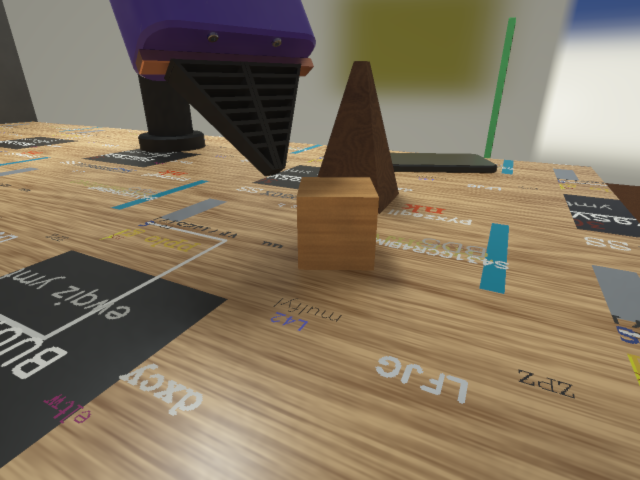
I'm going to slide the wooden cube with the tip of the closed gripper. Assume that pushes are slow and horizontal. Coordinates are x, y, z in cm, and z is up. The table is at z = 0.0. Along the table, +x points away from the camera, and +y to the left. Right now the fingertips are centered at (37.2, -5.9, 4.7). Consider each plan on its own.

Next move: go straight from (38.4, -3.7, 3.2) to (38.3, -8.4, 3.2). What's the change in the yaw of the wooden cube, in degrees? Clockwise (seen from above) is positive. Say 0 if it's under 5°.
22

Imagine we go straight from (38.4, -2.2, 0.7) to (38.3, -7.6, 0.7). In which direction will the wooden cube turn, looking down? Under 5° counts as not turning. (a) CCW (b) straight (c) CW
c

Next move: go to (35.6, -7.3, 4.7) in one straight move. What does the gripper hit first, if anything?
Nothing

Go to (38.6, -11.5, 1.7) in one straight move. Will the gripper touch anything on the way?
Yes.

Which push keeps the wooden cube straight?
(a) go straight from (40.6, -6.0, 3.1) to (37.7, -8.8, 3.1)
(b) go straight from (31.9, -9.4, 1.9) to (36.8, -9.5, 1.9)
(a)

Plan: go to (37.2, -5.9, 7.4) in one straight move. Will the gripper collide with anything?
No

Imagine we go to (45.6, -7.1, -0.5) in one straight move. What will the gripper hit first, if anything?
The table
